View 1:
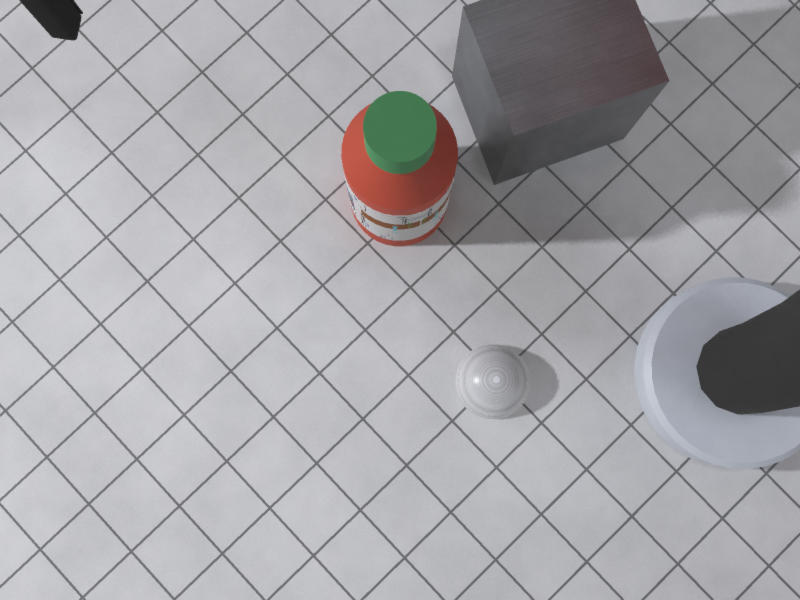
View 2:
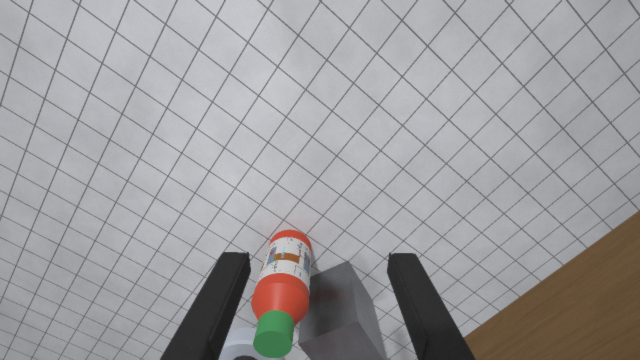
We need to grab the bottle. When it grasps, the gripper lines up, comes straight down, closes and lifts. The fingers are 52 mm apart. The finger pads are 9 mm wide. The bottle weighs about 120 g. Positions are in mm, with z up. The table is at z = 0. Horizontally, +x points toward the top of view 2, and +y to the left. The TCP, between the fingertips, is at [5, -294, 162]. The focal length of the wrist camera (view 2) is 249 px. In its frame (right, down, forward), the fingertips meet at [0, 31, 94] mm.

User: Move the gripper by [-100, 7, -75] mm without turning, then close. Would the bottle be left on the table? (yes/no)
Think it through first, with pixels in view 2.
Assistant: Open fingertips: [278, 302] and [343, 302]
Their height above the table: 87 mm
Way in: a finger hits the bottle at [272, 329].
Answer: yes
